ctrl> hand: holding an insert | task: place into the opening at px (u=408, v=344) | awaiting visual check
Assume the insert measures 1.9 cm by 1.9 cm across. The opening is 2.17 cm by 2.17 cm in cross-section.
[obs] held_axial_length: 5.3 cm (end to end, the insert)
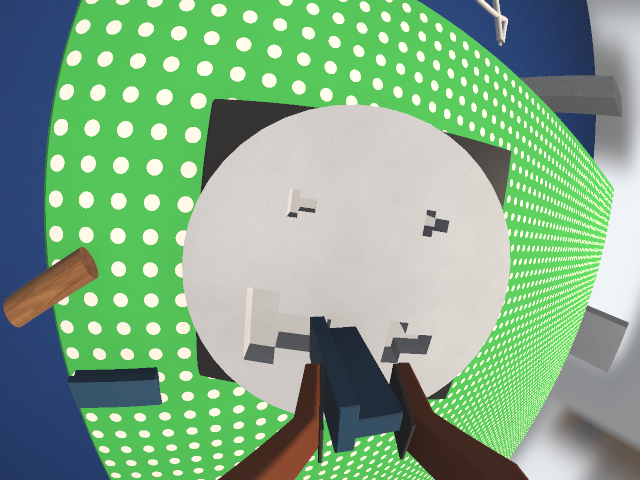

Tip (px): (332, 335)
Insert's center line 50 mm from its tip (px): (367, 420)
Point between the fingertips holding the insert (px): (356, 382)
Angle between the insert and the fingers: 10.7°
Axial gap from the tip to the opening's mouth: 6.4 mm
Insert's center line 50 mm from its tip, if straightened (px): (339, 421)
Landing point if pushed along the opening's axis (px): (331, 328)
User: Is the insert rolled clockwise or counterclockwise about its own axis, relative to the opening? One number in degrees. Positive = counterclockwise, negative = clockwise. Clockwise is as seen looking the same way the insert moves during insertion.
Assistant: 6.8
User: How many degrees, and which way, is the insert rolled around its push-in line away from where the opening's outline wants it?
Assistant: 6.8° counterclockwise.
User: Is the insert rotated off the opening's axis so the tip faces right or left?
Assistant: Left
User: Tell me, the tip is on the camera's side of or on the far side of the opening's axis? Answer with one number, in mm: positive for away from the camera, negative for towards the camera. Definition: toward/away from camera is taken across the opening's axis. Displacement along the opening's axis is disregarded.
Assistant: -20.4
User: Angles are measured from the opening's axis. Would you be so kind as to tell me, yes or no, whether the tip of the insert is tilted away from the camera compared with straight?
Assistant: No
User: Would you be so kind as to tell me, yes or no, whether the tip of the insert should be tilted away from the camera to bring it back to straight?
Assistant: Yes
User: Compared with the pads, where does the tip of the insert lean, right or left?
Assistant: Left
